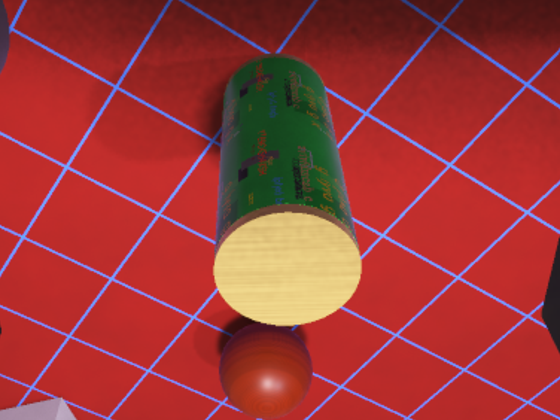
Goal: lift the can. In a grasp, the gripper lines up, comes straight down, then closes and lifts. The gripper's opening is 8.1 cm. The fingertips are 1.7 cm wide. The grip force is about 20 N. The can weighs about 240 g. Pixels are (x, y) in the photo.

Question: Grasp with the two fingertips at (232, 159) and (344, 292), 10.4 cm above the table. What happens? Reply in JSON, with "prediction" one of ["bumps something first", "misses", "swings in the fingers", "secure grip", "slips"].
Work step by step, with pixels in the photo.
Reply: Way in: clear.
The fingers overlap it by 3.0 cm from their tips.
Width at the pads: 5.3 cm
Once gripped, the pads press on it head-on.
Weight: about 240 g
Center of mass: (280, 170), 0.1 cm horizontally from the middle of where it's gripped
The pads can hold that.
Answer: {"prediction": "secure grip"}
